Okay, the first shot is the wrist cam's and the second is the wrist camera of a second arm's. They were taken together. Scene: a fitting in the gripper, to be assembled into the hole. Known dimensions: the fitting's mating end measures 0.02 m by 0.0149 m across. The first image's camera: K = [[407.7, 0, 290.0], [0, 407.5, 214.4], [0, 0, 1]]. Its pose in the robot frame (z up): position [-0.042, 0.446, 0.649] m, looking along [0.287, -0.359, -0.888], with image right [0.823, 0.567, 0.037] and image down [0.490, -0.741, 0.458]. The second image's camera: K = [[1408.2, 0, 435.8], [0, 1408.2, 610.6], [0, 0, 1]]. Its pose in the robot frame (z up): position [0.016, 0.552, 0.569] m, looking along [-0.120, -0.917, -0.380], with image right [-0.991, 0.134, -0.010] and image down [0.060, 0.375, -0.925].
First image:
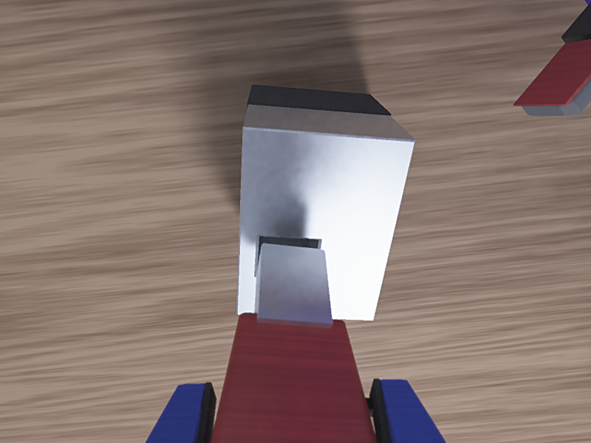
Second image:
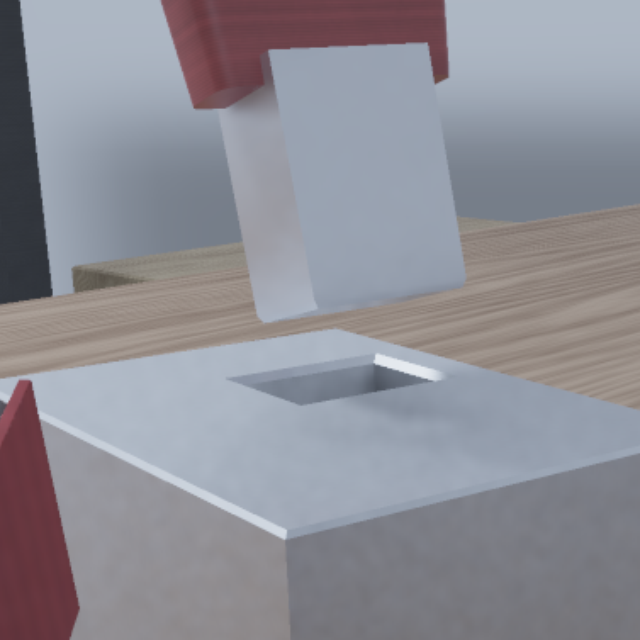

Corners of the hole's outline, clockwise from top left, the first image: (259, 237), (319, 241), (314, 278), (256, 275)
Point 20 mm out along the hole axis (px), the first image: (289, 294)
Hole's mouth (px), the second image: (341, 377)
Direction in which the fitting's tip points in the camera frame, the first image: [-0.02, -0.67, 0.74]

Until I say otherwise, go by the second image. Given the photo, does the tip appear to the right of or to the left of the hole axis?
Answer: Right

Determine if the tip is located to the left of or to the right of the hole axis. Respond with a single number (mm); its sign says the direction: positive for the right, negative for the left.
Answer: +2.8

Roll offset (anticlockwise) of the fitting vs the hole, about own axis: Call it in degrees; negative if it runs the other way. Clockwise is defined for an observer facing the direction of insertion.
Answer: -4

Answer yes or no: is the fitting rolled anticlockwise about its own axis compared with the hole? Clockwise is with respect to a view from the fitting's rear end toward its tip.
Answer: No
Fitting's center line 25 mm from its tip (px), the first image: (291, 329)

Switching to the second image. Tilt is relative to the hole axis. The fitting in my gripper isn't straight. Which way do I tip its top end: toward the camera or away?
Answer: Toward the camera.

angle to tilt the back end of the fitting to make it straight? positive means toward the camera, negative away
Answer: +13°
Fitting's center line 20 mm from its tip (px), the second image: (330, 128)

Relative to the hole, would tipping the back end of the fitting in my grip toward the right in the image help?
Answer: Yes

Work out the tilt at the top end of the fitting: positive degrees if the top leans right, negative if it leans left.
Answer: -8°
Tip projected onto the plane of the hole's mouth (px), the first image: (288, 245)

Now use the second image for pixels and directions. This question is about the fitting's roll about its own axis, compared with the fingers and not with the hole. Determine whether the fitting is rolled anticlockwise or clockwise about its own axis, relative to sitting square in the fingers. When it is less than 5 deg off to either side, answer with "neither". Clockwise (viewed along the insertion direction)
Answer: Clockwise
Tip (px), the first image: (289, 261)
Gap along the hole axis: 9.4 mm
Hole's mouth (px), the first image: (287, 258)
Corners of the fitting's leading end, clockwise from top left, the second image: (263, 323), (318, 309), (462, 287), (401, 302)
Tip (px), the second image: (362, 305)

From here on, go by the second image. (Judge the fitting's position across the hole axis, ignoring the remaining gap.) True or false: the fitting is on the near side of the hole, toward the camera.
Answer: True

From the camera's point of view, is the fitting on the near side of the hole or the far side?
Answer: The near side.
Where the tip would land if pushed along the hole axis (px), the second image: (364, 385)
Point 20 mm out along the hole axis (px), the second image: (335, 207)
